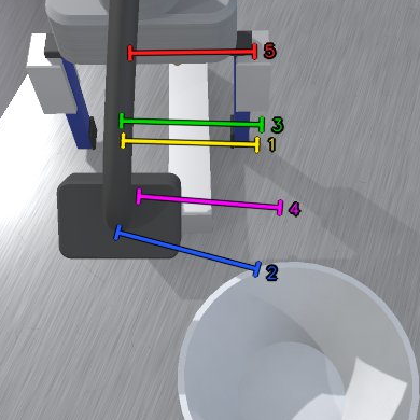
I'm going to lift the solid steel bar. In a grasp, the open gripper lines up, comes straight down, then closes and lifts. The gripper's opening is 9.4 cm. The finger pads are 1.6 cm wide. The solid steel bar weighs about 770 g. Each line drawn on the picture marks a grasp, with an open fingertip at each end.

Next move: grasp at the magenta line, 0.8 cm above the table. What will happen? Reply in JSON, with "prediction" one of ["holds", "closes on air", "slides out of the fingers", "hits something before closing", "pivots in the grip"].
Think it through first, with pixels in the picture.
Open fingertips: (138, 196) and (280, 207)
Way in: clear.
The fingers overlap it by 1.9 cm from their tips.
Width at the pads: 3.0 cm
Once gripped, the pads press on it about 10° from head-on.
Weight: about 770 g
Center of mass: (189, 135), 4.8 cm horizontally from the middle of where it's gripped
That's more twist than the pads can resist.
Answer: {"prediction": "pivots in the grip"}
